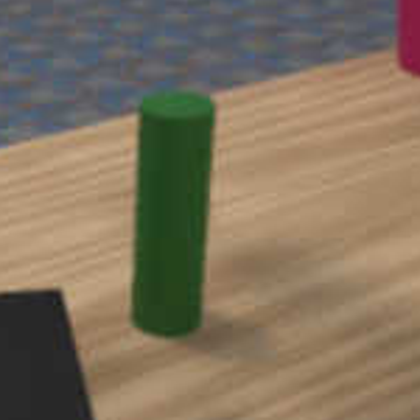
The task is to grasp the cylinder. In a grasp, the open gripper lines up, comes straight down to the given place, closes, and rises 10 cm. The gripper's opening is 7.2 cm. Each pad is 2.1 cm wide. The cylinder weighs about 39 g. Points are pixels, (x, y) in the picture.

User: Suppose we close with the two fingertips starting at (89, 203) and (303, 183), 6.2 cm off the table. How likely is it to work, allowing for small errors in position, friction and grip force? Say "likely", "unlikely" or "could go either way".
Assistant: unlikely
